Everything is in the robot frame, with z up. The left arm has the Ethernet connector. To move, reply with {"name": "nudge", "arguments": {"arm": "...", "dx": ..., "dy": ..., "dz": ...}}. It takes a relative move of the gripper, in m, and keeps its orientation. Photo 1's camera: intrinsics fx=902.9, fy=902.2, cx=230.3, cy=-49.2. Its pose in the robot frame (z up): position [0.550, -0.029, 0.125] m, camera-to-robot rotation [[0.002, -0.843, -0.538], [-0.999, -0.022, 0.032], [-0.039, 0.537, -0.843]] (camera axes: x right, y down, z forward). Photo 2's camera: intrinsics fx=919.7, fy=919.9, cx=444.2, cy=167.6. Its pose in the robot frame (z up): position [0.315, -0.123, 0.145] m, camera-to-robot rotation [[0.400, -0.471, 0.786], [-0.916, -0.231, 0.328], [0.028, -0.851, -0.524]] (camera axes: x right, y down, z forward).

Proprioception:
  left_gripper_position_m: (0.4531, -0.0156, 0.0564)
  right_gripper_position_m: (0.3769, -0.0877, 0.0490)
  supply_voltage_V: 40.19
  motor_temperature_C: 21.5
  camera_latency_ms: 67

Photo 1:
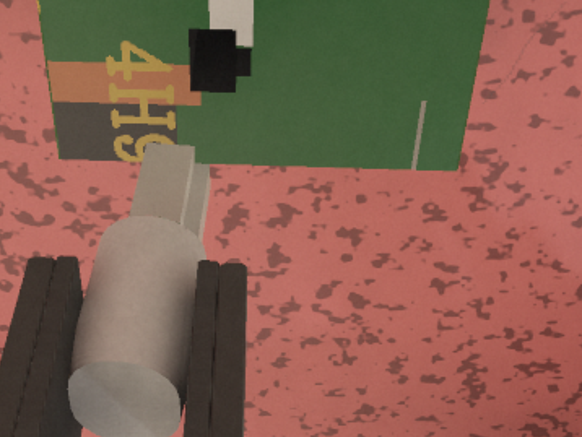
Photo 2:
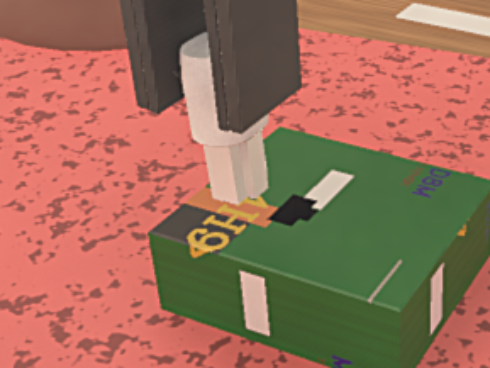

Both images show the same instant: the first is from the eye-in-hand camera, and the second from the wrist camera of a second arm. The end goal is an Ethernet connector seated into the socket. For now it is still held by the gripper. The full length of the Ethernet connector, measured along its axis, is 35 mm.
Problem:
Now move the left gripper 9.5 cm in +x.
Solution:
{"name": "nudge", "arguments": {"arm": "left", "dx": 0.0950, "dy": 0.0000, "dz": 0.0000}}
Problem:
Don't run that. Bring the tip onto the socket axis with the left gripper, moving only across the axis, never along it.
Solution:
{"name": "nudge", "arguments": {"arm": "left", "dx": 0.0115, "dy": -0.0053, "dz": 0.0000}}
